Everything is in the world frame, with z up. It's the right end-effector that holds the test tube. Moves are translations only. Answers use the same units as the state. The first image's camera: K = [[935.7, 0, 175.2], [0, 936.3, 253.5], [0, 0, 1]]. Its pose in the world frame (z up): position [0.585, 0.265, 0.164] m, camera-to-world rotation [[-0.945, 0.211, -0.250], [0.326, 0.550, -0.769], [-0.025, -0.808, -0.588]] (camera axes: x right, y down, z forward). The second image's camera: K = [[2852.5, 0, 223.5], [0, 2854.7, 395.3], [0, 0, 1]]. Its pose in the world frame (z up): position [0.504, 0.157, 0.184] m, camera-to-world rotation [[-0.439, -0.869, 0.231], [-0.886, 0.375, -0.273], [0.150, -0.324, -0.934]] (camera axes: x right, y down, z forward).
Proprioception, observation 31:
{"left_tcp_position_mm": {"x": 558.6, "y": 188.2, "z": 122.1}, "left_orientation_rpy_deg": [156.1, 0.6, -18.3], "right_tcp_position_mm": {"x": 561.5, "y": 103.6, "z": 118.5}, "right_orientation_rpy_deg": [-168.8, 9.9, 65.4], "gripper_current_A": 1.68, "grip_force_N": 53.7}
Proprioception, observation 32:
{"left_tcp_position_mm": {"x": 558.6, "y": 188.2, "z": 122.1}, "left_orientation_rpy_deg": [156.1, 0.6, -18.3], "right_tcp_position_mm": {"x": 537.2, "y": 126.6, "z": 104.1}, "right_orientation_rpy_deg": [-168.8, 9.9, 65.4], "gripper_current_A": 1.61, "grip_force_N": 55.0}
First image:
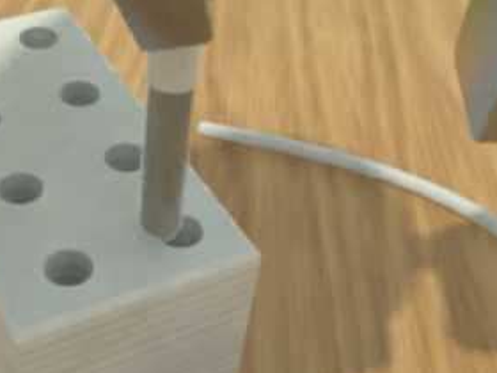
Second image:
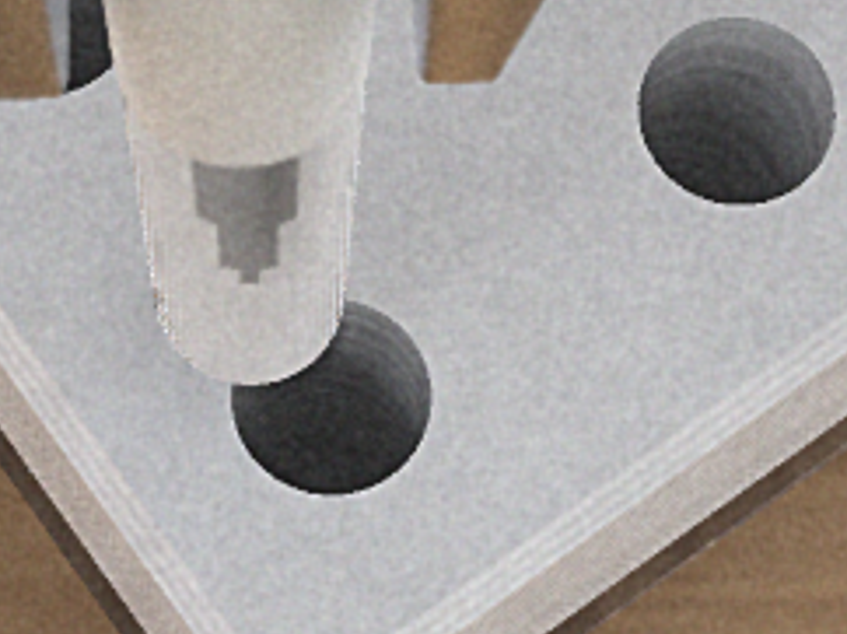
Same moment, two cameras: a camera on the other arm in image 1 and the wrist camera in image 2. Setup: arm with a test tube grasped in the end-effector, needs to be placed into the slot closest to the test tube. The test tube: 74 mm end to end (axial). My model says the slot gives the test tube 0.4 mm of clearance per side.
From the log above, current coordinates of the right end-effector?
{"x": 537.2, "y": 126.6, "z": 104.1}
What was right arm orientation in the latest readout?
[-168.8, 9.9, 65.4]
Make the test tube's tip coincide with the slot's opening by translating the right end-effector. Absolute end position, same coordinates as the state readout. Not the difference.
{"x": 532.0, "y": 124.1, "z": 100.4}
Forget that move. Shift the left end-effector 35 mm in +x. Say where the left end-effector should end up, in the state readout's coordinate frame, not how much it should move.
{"x": 593.6, "y": 188.2, "z": 122.1}
